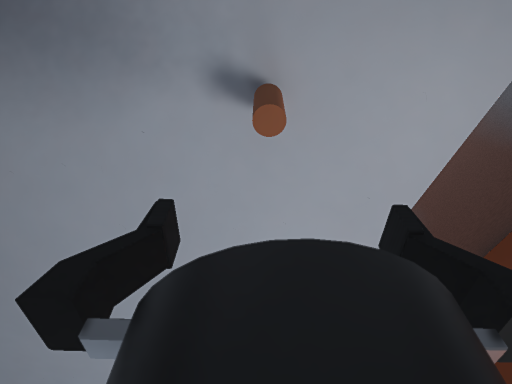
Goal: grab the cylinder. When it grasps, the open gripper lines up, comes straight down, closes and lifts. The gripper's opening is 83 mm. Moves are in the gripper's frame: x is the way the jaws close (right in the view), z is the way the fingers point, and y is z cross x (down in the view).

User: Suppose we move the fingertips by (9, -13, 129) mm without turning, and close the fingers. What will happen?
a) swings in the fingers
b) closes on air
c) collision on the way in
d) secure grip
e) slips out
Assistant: d

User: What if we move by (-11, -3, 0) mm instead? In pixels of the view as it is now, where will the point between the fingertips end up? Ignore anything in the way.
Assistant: (253, 216)

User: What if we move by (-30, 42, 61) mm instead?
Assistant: (225, 210)

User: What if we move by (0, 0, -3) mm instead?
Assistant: (281, 229)

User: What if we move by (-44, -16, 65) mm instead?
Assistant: (196, 121)
